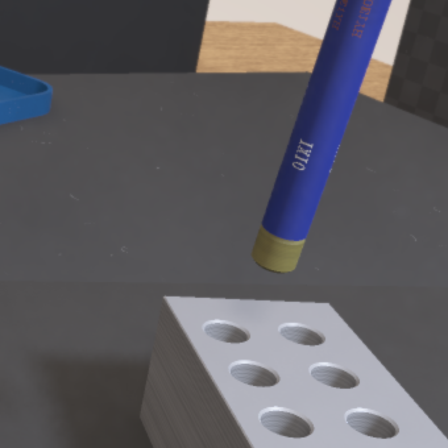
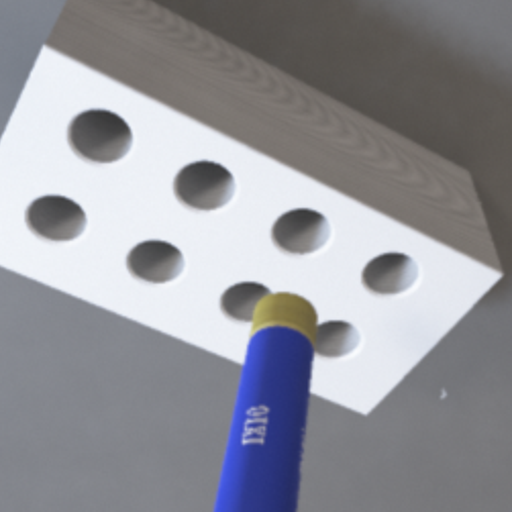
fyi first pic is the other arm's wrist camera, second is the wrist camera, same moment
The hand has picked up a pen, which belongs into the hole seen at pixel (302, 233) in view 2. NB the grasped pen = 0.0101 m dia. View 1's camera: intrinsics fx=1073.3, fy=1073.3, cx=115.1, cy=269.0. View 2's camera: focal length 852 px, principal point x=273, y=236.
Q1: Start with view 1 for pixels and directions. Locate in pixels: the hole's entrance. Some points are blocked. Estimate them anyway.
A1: x=254, y=373

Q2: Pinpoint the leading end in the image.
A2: x=272, y=263

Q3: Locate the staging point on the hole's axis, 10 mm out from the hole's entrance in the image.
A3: x=262, y=336

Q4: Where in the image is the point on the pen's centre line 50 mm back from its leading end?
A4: x=347, y=46

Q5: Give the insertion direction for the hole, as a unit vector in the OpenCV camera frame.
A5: [-0.16, 0.90, 0.40]

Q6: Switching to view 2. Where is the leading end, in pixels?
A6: x=286, y=312

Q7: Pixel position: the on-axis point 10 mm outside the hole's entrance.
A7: x=304, y=266

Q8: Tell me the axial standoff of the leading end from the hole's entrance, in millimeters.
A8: 32 mm

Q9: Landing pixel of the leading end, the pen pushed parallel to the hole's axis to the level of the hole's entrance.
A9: x=284, y=196

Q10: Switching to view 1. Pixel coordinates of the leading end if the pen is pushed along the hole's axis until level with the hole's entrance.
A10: x=242, y=389

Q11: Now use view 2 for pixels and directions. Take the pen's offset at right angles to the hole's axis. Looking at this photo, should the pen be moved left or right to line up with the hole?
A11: It should be moved right.

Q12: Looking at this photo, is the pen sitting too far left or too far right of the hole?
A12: It's sitting too far left.

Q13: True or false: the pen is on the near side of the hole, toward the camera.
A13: True

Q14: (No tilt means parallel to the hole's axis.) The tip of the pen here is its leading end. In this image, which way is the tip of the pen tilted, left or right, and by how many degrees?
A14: Right, 6.6 degrees

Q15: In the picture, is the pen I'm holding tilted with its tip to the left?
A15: No

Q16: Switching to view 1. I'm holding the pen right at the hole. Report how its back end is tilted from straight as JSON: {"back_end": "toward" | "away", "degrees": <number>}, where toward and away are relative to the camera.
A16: {"back_end": "toward", "degrees": 4.1}

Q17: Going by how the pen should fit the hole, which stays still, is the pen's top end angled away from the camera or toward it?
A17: The top end is angled 4.1 degrees toward the camera.

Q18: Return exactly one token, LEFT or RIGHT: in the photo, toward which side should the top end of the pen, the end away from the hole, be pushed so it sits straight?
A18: LEFT

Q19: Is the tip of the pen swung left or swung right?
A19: It's swung left.

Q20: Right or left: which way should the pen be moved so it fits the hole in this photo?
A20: right
